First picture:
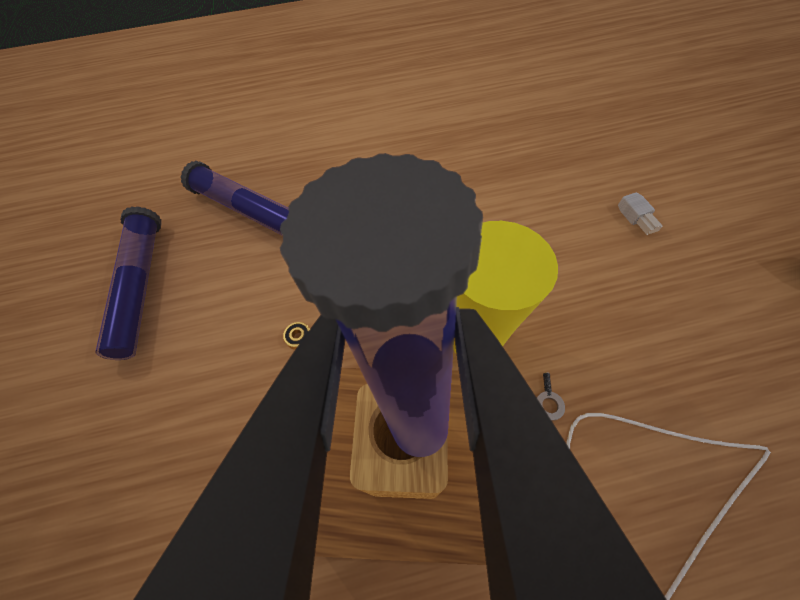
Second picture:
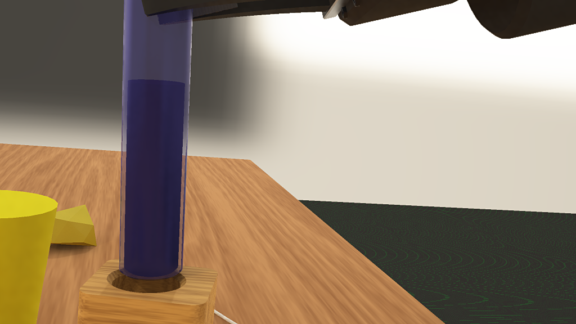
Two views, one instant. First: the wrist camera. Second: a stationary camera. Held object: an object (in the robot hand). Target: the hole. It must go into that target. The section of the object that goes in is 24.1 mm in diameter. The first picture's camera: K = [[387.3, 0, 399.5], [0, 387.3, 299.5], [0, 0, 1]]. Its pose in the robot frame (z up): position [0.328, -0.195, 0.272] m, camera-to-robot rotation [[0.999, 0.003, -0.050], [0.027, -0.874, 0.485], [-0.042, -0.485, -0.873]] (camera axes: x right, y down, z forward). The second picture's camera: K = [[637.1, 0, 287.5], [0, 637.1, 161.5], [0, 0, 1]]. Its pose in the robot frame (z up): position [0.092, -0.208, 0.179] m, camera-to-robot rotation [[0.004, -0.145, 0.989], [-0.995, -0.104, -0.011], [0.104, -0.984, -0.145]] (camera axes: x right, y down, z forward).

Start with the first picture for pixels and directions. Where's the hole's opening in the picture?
x=401, y=428
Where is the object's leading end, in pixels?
x=420, y=428
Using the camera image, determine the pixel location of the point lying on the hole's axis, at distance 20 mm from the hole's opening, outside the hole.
x=399, y=418
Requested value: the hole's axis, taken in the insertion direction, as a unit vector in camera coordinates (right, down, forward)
[0.04, 0.49, 0.87]
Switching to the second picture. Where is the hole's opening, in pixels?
x=147, y=279
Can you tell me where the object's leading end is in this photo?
x=151, y=269
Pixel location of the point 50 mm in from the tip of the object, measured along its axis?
x=154, y=142
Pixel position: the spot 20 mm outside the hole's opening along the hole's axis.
x=150, y=227
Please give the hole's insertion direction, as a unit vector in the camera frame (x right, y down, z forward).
[-0.10, 0.98, 0.14]
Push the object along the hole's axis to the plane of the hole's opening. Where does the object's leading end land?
x=151, y=271
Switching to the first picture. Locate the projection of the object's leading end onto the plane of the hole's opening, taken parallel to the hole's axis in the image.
x=420, y=428
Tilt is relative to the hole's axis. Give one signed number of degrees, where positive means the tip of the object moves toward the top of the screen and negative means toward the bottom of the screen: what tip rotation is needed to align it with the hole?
2
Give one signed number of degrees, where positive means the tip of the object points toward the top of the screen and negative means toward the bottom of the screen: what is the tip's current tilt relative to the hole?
-2
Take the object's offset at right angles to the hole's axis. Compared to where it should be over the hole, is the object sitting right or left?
right
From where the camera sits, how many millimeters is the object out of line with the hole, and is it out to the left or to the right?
8.3 mm, to the right
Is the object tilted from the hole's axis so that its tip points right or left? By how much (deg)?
right, 3°
